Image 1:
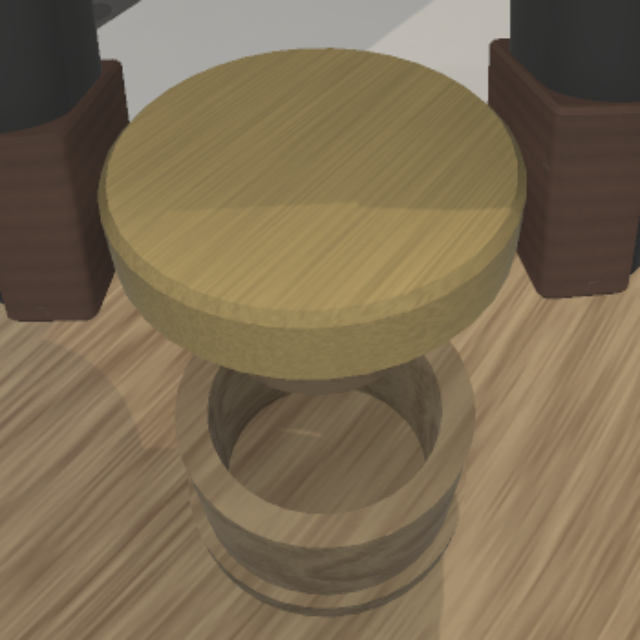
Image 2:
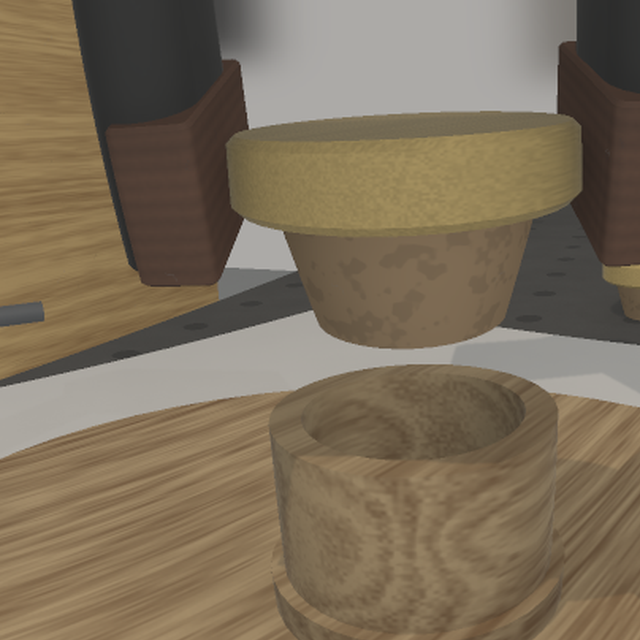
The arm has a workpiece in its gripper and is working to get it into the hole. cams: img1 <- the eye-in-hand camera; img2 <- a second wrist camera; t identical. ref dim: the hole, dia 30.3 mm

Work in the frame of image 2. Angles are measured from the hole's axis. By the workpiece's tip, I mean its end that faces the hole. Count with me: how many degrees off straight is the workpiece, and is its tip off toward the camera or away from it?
5.6 degrees, away from the camera.
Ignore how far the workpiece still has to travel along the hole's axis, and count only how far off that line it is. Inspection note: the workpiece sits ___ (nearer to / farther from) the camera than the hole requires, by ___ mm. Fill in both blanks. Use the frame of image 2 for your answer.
Nearer to, 4 mm
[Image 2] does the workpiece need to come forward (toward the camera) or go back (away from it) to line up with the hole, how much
back, 4 mm
